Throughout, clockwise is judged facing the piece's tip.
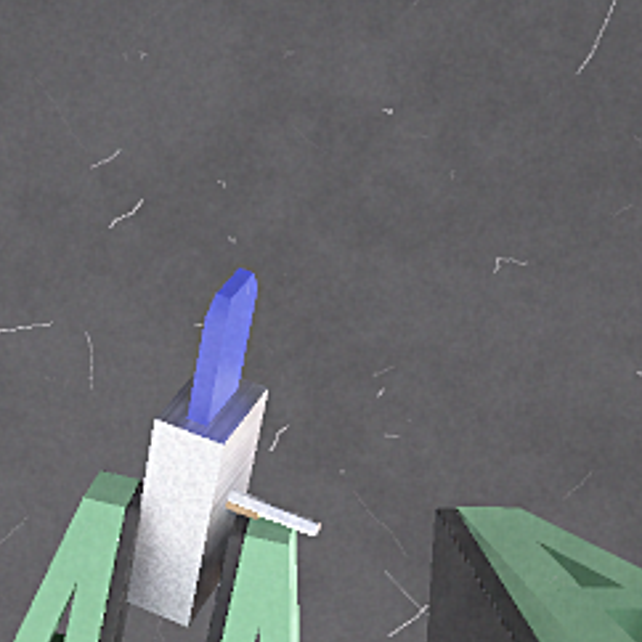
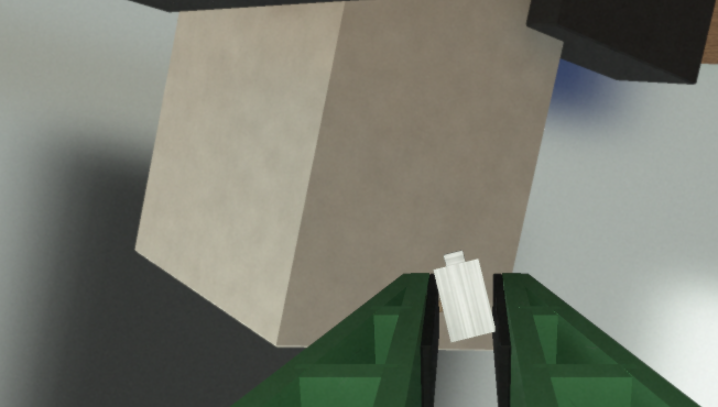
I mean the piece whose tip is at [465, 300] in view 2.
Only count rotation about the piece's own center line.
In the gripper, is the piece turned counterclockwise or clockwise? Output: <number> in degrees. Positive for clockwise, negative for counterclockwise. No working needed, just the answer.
14

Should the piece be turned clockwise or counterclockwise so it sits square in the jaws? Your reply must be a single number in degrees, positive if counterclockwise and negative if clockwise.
14
